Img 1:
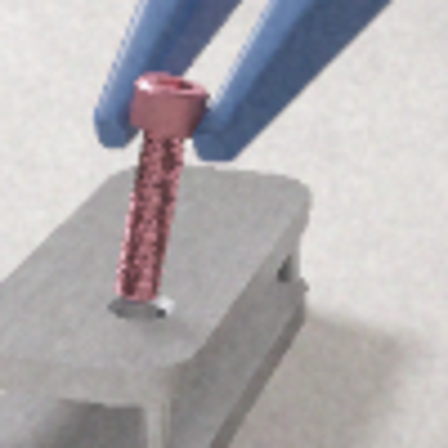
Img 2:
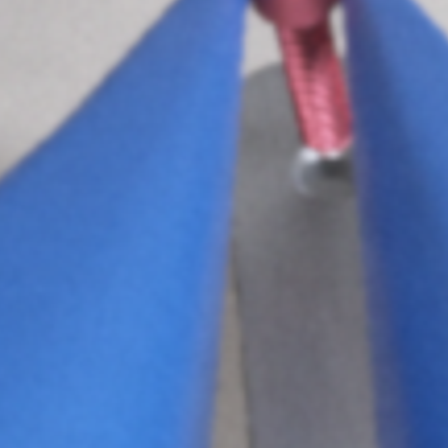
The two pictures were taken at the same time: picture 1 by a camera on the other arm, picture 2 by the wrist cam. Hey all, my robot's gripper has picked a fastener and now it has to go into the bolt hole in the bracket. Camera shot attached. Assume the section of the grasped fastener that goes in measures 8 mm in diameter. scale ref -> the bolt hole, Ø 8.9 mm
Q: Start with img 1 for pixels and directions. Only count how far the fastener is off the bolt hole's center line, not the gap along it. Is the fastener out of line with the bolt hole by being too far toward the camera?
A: Yes

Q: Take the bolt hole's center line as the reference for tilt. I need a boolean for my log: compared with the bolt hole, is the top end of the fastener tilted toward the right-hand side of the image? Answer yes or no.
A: yes

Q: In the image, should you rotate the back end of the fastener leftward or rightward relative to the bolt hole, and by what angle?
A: Leftward, 10°

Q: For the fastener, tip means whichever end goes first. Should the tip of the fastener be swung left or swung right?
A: It should be swung right.

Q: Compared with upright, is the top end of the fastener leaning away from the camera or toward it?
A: away

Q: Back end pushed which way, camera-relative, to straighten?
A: Toward the camera.
